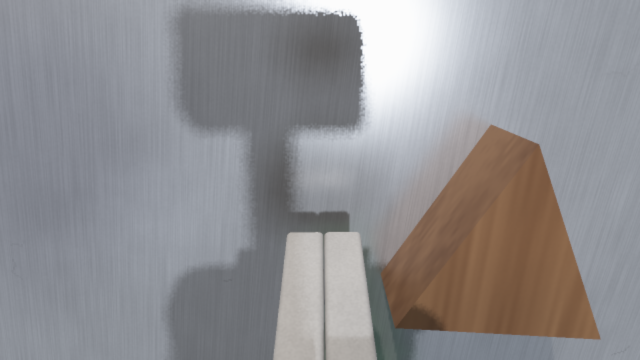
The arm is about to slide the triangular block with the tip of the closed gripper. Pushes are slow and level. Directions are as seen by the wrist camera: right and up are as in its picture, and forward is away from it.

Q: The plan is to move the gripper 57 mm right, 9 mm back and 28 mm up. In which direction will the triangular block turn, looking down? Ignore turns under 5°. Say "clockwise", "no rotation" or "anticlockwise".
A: clockwise

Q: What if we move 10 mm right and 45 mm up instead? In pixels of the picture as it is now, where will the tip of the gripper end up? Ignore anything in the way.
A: (354, 111)
